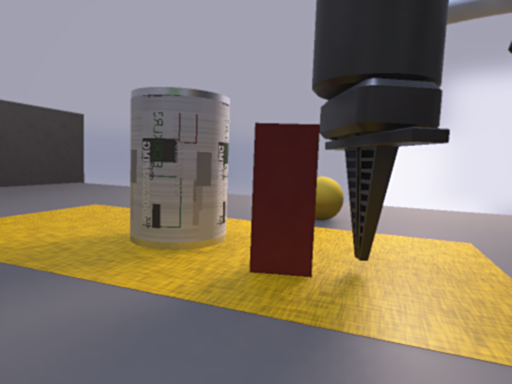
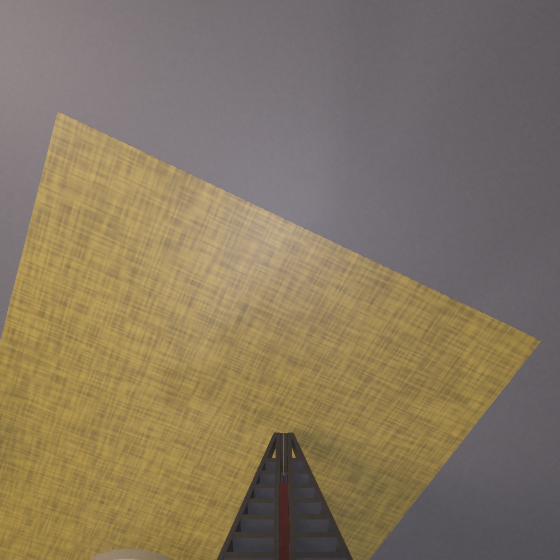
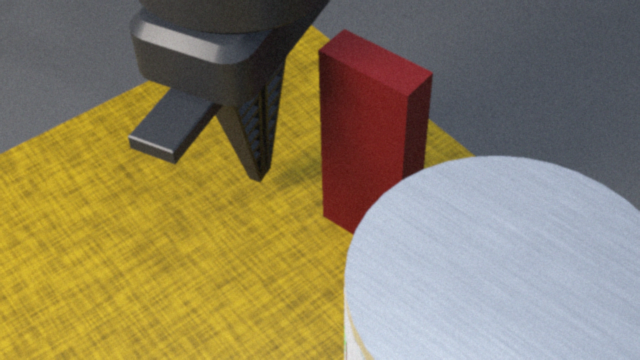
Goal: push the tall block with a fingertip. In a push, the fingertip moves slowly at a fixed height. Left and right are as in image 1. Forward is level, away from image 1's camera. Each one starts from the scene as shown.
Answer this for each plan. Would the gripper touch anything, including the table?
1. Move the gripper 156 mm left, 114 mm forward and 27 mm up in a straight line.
Yes
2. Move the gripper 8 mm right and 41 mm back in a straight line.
No
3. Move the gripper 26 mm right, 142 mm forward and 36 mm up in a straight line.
No
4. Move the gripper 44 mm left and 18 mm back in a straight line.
Yes
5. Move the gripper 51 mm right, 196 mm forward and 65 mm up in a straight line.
No
